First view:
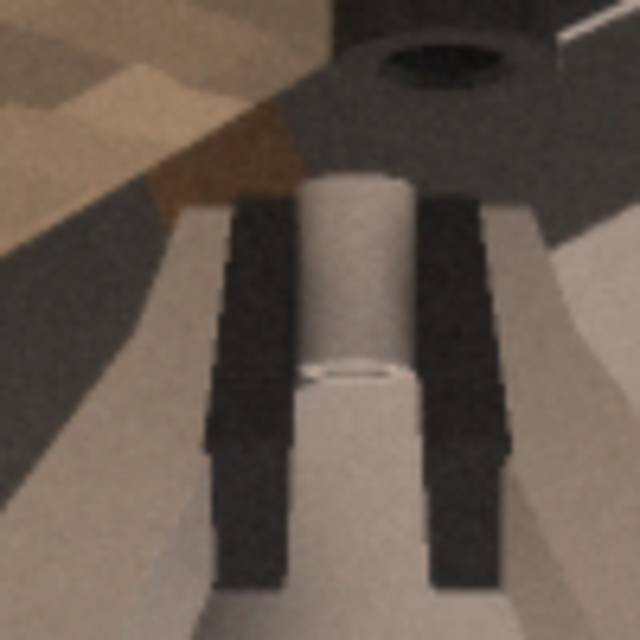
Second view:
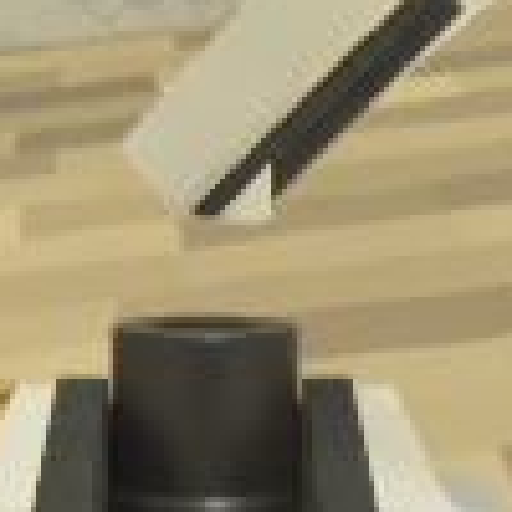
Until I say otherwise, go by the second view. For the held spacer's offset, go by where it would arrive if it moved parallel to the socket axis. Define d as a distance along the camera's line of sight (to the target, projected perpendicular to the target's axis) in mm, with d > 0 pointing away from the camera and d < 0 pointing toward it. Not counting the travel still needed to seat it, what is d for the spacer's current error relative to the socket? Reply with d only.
8
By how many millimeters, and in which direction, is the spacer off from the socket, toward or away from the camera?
8 mm away from the camera
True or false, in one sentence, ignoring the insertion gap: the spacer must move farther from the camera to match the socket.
False, it must not move farther from the camera.
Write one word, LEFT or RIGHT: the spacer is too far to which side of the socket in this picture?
RIGHT
